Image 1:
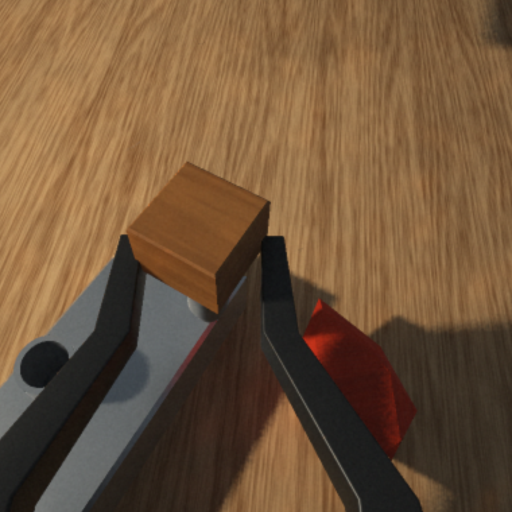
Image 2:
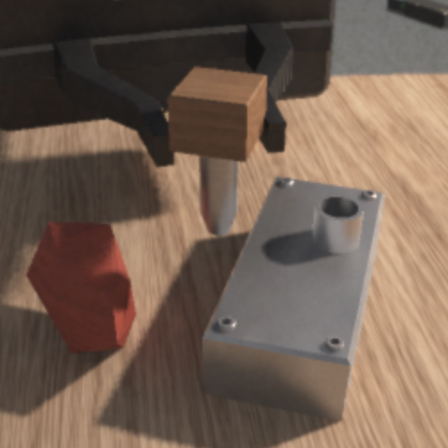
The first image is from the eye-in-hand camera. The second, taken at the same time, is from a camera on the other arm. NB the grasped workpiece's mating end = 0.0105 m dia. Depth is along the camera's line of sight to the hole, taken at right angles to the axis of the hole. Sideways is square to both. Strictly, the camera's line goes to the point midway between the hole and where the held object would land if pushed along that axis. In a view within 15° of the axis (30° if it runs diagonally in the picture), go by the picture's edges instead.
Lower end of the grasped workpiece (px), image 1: (209, 310)
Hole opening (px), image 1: (44, 363)
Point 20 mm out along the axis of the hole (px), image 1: (18, 334)
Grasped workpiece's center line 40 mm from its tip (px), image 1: (201, 226)
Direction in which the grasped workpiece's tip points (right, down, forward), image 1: [-0.01, 0.58, 0.81]
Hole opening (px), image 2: (339, 207)
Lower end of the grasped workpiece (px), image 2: (218, 228)
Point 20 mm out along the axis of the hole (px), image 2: (345, 152)
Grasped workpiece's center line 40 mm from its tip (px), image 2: (218, 100)
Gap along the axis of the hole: 7.0 mm
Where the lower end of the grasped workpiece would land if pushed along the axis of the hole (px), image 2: (218, 248)
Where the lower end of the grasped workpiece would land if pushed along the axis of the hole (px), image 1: (210, 321)
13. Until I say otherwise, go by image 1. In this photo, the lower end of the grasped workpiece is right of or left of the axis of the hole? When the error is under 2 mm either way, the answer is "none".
Right
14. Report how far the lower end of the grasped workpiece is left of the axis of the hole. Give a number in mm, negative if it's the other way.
-43.2
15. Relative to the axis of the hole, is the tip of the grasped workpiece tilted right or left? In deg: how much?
Left, 0.1 degrees
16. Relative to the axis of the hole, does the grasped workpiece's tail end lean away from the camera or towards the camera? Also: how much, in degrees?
Towards, 0.1 degrees
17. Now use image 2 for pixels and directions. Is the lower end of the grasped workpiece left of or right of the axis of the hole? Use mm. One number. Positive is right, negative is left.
-35.9
